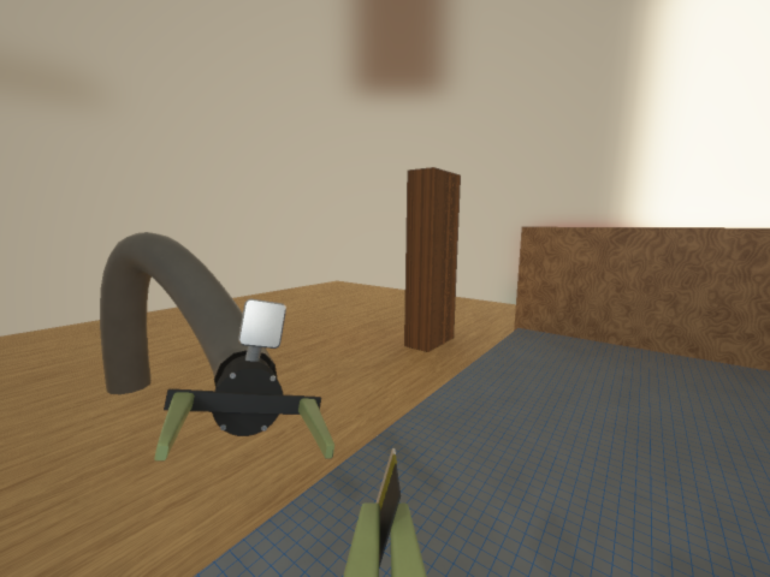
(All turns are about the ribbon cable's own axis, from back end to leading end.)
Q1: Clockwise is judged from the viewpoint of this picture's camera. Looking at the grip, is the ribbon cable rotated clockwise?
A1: yes
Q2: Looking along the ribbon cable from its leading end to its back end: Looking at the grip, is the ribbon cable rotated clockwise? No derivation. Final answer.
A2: no
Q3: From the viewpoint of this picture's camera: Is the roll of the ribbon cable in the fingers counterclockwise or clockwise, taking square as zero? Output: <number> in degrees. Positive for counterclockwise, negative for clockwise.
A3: -17
